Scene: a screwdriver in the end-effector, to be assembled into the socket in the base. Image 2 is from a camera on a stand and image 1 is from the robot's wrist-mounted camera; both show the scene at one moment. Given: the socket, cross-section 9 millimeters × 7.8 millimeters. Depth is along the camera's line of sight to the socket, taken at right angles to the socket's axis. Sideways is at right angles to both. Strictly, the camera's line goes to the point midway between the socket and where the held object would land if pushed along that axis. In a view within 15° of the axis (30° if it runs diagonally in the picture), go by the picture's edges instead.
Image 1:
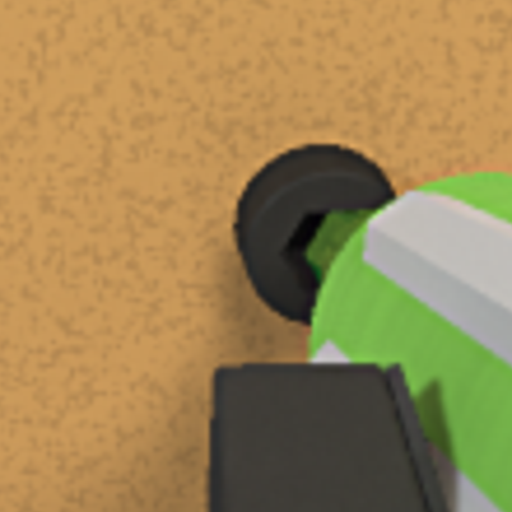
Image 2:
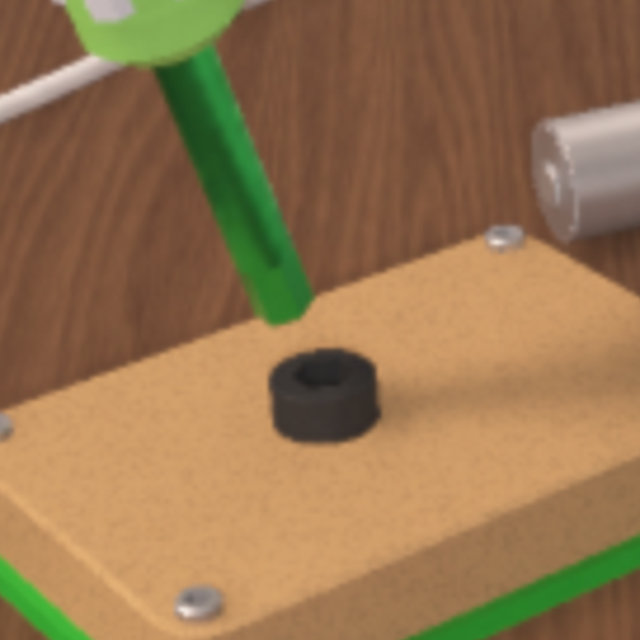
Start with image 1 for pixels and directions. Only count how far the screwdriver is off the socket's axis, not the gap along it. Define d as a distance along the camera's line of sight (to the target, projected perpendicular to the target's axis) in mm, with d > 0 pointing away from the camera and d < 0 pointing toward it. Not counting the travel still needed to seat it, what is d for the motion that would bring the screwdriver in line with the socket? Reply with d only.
4.3
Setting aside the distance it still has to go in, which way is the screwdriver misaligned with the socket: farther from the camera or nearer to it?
Nearer
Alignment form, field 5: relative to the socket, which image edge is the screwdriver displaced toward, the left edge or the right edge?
Right edge
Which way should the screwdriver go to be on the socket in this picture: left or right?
left
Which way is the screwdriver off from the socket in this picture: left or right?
right
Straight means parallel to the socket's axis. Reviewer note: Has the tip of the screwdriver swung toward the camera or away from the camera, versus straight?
The tip has swung 15° away from the camera.
